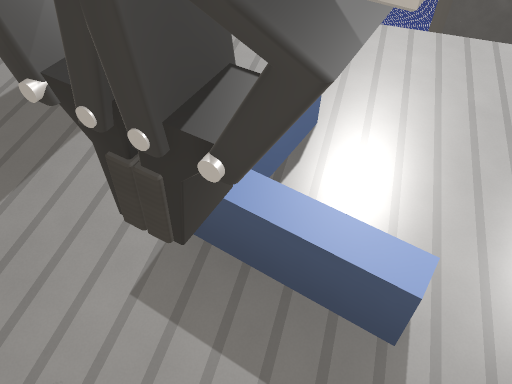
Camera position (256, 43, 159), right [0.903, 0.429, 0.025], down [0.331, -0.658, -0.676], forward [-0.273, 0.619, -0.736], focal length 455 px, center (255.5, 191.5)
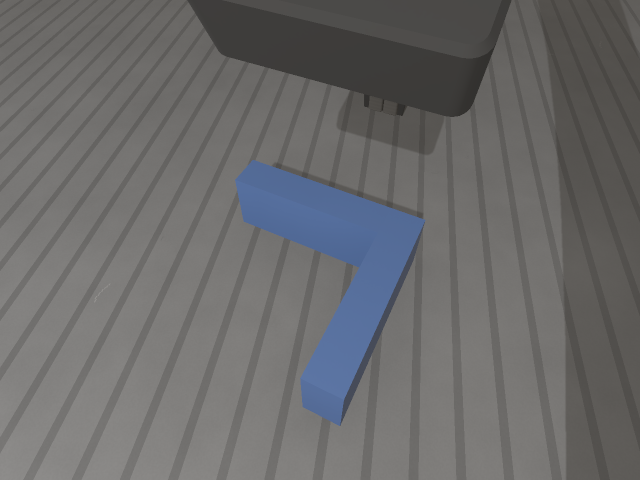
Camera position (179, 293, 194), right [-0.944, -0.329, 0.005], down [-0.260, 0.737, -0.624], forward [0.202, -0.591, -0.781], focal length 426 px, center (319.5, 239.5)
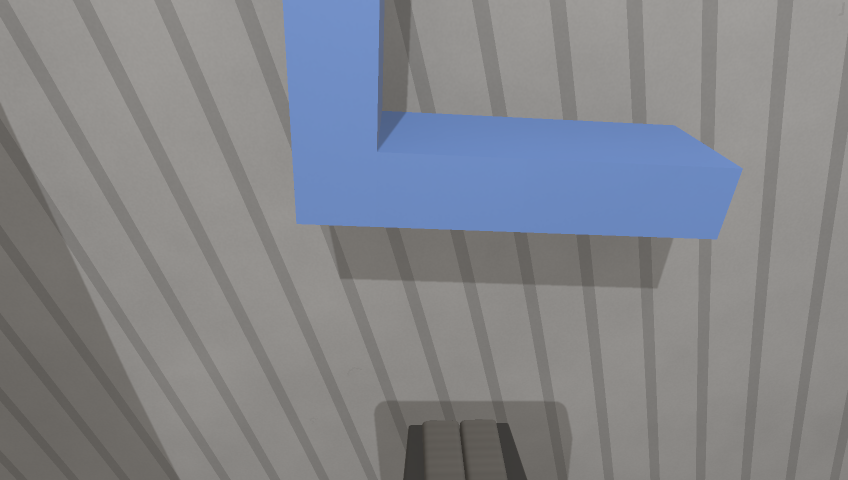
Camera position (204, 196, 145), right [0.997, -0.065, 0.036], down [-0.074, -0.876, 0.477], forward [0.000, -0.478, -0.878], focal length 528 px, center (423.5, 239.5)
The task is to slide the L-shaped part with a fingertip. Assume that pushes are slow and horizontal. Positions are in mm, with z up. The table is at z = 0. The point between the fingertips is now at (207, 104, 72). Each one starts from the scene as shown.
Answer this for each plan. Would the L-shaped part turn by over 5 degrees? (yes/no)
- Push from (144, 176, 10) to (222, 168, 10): no
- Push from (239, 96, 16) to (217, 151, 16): no
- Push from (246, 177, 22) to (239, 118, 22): yes
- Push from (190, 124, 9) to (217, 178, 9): no
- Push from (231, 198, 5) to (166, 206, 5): yes
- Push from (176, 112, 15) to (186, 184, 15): yes
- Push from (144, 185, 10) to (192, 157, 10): yes
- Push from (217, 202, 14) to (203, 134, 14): no
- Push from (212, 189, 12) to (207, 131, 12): no
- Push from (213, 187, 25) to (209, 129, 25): no
